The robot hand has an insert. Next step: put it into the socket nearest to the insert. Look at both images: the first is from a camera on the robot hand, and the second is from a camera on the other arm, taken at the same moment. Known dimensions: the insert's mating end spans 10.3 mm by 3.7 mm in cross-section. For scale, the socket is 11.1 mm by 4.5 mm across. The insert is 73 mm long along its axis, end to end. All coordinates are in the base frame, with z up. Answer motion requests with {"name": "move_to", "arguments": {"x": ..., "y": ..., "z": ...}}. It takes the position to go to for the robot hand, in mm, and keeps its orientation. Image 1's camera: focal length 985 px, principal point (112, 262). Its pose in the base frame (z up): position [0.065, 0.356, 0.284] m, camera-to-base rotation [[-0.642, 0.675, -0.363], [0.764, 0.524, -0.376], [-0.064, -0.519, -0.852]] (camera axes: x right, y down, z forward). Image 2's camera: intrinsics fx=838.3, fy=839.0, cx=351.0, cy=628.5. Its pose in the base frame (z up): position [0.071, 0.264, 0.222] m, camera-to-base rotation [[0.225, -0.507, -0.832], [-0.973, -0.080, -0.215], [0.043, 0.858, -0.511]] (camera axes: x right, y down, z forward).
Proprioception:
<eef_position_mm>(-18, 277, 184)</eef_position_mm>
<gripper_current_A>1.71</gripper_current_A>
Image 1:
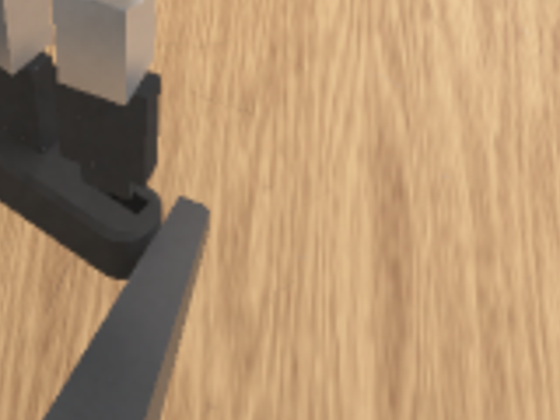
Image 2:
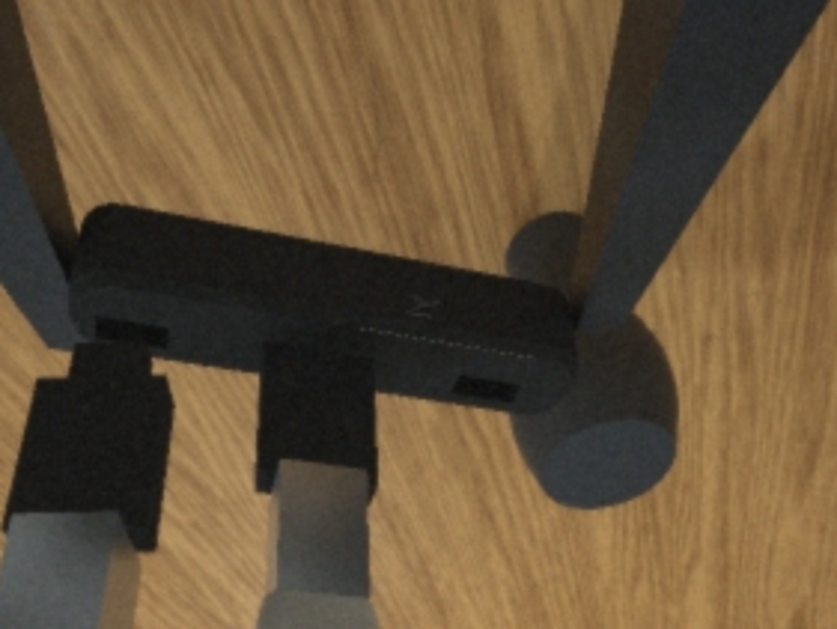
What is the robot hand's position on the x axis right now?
-18

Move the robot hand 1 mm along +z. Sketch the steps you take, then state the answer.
Now at (-18, 277, 184)
Move by (0, 0, 1)
x: -18 + 0 = -18
y: 277 + 0 = 277
z: 184 + 1 = 185
Final answer: {"name": "move_to", "arguments": {"x": -18, "y": 277, "z": 185}}
